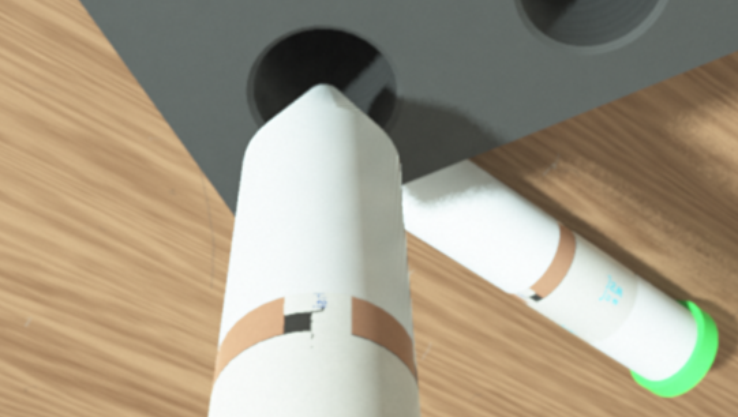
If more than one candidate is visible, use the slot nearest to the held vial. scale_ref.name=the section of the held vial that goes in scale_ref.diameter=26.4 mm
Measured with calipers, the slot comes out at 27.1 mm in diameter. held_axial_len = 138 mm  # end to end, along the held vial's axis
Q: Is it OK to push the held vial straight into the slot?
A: Yes. It's lined up and straight, so slide it straight in.
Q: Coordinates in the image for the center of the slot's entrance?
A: (325, 95)
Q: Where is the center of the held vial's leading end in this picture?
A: (324, 100)
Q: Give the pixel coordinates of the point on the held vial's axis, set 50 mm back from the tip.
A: (320, 274)
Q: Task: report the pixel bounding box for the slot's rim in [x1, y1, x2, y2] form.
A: [253, 31, 397, 155]
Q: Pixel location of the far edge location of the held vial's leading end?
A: (323, 115)
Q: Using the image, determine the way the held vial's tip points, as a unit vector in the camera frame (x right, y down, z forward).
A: [-0.09, -0.59, 0.80]
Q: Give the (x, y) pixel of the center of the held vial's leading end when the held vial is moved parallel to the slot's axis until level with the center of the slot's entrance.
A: (324, 95)
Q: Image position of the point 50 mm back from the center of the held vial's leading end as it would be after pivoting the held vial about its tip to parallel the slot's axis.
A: (317, 271)
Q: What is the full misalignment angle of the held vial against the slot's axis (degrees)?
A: 1°
